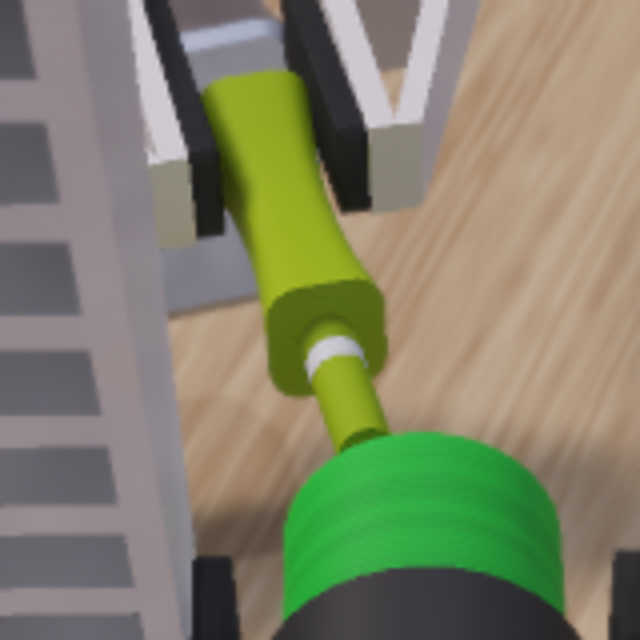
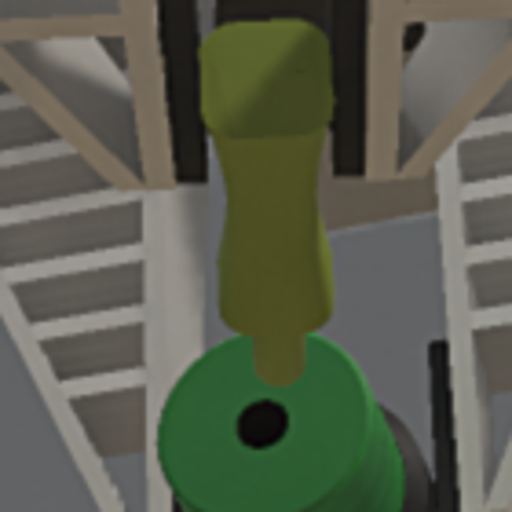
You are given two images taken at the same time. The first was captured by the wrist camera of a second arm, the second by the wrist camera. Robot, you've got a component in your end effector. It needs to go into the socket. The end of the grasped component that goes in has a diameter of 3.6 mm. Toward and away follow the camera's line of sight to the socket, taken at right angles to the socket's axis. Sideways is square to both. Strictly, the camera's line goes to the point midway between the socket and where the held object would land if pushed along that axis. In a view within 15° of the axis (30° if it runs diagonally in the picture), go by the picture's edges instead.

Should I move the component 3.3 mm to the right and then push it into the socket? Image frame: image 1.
No. Tilt the component's back end 13° to the right, pivoting on its leading end. Then make that move, and guide it straight in.
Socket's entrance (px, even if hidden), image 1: [422, 541]
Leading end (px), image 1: [366, 452]
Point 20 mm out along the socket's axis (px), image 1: [417, 318]
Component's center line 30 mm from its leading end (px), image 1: [258, 143]
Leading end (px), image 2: [279, 364]
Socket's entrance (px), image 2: [262, 424]
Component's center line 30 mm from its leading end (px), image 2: [266, 94]
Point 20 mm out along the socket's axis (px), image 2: [182, 282]
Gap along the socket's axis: 7.7 mm
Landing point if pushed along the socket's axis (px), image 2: [306, 416]
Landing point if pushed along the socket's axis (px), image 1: [366, 540]
